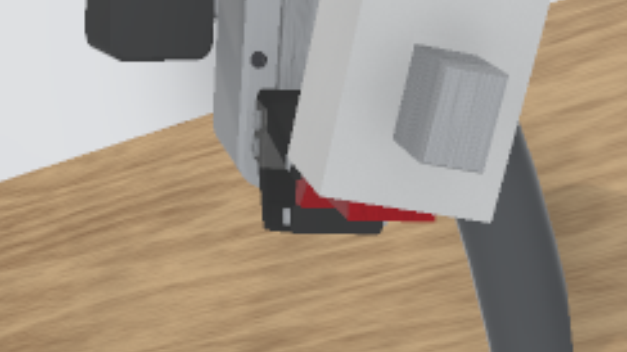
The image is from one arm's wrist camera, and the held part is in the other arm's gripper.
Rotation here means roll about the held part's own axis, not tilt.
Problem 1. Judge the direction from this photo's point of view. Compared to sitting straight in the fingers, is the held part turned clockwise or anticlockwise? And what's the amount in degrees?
Clockwise, 8 degrees
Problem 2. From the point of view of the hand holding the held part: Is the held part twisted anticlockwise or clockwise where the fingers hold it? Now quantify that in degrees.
Anticlockwise, 8 degrees
